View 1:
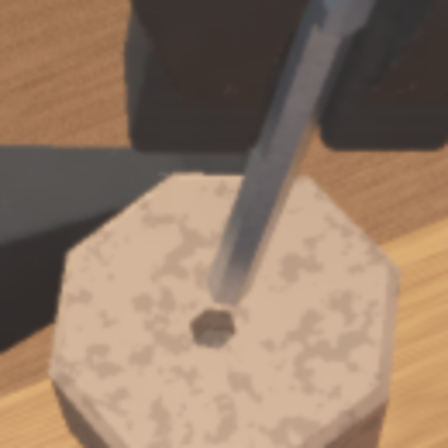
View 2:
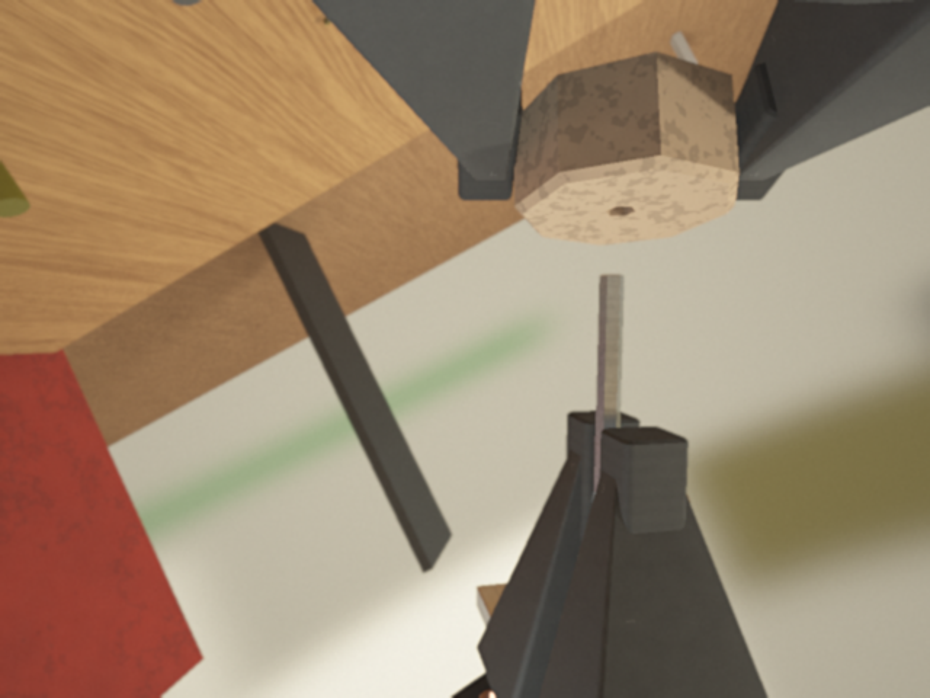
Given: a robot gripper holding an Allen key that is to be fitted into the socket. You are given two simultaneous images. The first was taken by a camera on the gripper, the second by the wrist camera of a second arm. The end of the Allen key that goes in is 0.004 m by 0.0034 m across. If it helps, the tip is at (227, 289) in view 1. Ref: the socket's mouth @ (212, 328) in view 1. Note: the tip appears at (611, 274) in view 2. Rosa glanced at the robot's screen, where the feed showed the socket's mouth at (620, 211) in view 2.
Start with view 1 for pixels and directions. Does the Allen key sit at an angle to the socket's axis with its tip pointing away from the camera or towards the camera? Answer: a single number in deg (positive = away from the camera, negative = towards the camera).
-3
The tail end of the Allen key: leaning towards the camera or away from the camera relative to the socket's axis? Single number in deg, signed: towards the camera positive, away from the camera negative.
-3
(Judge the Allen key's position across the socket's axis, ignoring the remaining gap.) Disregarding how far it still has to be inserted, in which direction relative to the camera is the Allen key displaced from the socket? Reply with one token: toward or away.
toward
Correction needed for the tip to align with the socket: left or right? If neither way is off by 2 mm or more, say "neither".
neither
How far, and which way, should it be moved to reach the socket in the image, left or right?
1.5 mm left
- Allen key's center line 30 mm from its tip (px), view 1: (310, 68)
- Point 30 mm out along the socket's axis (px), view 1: (201, 158)
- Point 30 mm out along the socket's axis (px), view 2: (627, 400)
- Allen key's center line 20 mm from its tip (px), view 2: (608, 399)
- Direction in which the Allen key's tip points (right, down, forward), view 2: [0.00, -1.00, -0.08]
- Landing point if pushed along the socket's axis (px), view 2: (609, 214)
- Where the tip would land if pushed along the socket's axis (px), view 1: (229, 337)
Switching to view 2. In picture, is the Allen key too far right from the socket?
No
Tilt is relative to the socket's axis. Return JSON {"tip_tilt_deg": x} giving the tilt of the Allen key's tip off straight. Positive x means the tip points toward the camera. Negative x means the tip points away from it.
{"tip_tilt_deg": 12}
